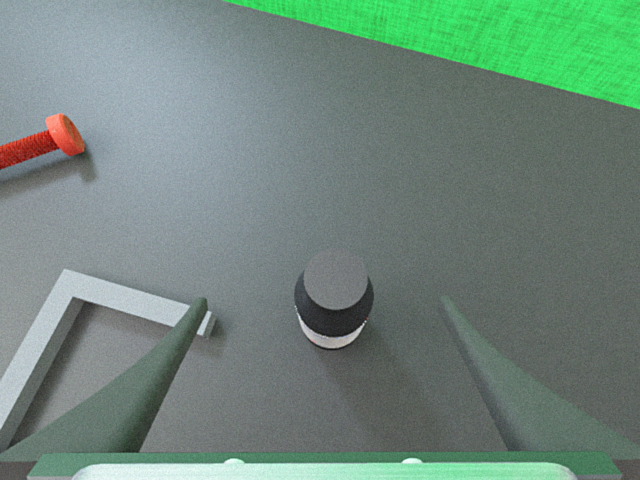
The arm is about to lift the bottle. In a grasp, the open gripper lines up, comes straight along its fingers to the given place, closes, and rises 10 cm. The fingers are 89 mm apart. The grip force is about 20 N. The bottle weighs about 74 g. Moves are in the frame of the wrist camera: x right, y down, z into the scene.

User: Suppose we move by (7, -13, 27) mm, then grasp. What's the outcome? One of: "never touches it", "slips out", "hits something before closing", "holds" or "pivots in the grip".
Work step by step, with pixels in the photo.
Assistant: Open fingertips: (240, 265) and (434, 264)
Their height above the table: 89 mm
Way in: clear.
The fingers overlap it by 12 mm from their tips.
Width at the pads: 27 mm
Once gripped, the pads press on it head-on.
Weight: about 74 g
Center of mass: (332, 304)
The pads can hold that.
Answer: holds
